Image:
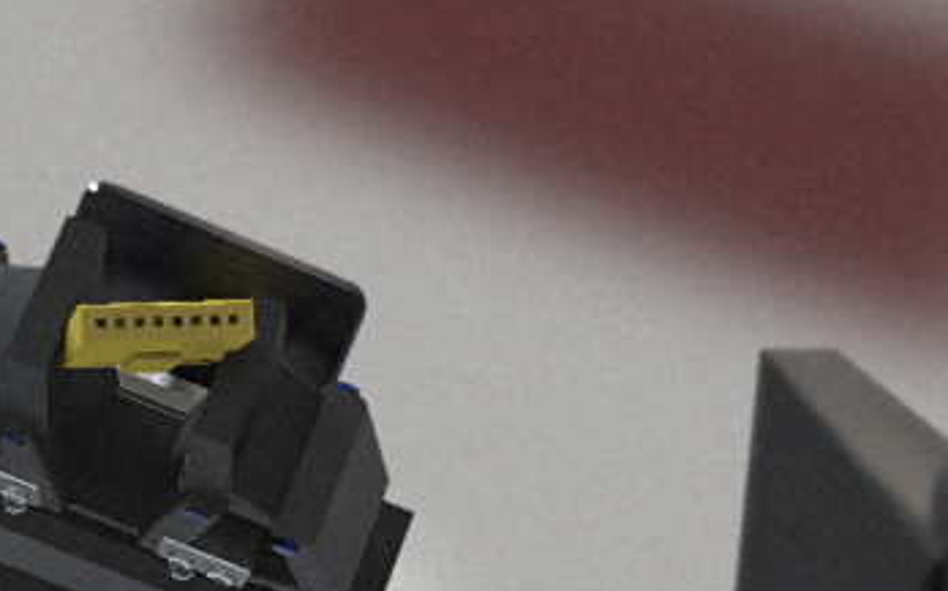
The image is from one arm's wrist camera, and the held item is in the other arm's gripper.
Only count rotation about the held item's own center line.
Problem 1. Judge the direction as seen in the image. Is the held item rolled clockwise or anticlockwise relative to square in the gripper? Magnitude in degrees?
anticlockwise, 25.6 degrees
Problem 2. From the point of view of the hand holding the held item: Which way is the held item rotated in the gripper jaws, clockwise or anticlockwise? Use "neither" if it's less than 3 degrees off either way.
clockwise
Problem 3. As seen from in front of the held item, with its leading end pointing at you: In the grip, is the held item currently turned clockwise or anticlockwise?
anticlockwise
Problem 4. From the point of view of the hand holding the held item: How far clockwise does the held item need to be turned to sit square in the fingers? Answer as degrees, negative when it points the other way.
-25.6
